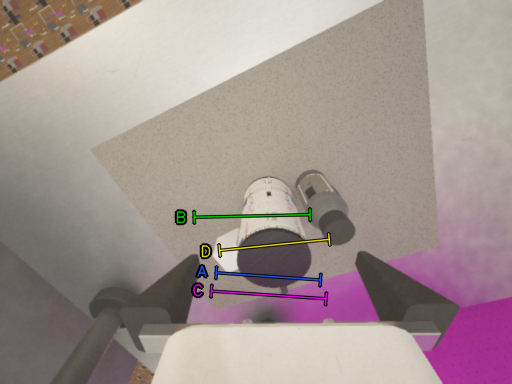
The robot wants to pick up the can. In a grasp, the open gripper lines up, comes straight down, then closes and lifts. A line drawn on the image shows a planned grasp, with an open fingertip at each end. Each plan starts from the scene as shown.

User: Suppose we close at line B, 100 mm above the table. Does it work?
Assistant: No

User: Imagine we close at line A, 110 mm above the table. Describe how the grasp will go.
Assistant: It slips out as the fingers close.
